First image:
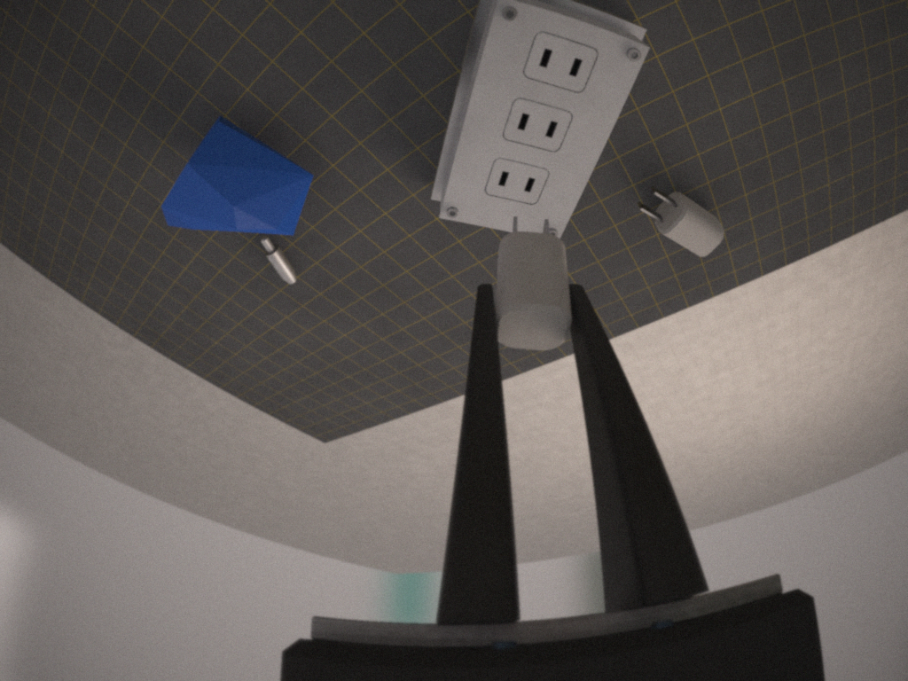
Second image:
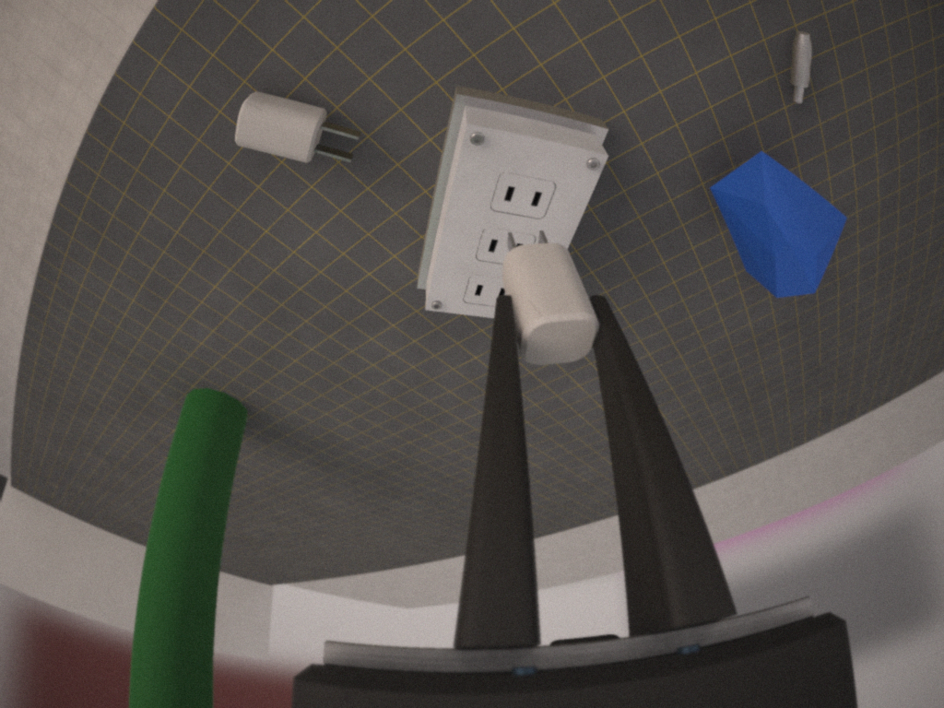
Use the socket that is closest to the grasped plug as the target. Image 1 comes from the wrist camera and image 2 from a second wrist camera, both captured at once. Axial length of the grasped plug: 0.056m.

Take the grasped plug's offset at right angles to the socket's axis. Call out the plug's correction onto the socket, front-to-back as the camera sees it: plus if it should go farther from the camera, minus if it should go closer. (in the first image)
-1.1 mm
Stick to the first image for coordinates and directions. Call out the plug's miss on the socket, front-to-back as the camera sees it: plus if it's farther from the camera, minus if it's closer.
+1.1 mm
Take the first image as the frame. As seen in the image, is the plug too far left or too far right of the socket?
Too far right
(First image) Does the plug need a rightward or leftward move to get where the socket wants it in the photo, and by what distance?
Leftward, 3.0 mm
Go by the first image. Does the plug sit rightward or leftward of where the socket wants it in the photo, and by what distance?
Rightward, 3.0 mm
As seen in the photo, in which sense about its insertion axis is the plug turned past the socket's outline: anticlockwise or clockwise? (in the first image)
anticlockwise
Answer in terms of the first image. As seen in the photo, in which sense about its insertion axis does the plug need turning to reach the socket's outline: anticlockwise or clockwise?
clockwise
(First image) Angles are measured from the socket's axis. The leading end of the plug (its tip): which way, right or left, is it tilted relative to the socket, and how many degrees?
Right, 5°
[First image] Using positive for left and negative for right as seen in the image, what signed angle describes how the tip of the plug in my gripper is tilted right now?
-5°
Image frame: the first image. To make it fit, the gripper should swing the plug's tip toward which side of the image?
Left
